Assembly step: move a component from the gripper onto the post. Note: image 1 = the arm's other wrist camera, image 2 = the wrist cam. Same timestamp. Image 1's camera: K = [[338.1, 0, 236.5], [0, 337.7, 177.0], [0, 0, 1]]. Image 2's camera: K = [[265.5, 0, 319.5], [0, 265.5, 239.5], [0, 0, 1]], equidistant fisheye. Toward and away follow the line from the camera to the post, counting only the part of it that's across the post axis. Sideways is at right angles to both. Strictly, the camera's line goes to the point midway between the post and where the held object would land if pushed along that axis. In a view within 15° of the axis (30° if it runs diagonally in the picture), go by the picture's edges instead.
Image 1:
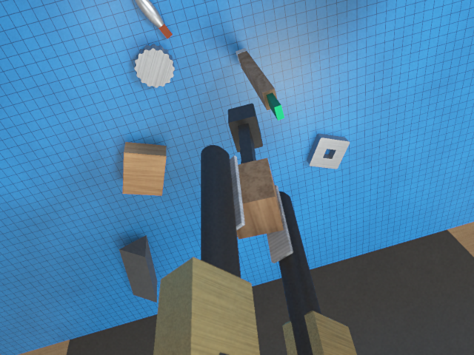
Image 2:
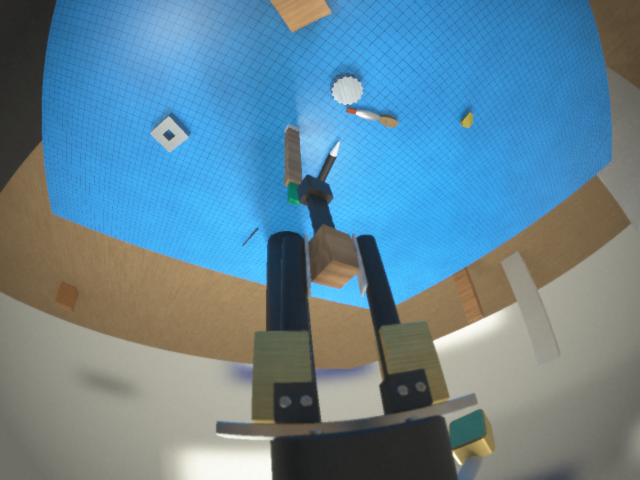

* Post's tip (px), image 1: (279, 112)
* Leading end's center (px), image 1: (244, 120)
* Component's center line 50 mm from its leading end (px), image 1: (249, 167)
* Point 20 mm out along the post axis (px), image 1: (288, 126)
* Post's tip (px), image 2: (294, 201)
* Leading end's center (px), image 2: (312, 186)
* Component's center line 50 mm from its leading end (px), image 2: (324, 229)
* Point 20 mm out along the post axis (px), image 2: (294, 219)
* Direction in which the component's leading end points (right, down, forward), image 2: [-0.17, -0.71, 0.68]
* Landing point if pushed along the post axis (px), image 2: (312, 185)
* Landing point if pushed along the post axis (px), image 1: (243, 119)
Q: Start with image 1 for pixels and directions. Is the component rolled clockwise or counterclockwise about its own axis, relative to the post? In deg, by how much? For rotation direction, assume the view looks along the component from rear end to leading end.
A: Clockwise, 3°
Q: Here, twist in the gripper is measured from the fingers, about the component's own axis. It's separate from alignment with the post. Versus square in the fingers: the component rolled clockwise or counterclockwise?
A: Clockwise
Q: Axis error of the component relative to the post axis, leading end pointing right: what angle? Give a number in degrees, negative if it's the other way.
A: 8
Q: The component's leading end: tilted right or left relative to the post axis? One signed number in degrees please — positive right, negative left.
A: 8
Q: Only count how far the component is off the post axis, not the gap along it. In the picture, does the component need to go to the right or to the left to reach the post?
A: It needs to go to the right.
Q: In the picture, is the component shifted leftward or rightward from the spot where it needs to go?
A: It's shifted leftward.
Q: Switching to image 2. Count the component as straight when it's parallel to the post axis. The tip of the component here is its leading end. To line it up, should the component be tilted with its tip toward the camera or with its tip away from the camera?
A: Tilt it 7° with its tip toward the camera.
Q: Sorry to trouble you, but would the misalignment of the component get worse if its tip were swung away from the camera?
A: Yes
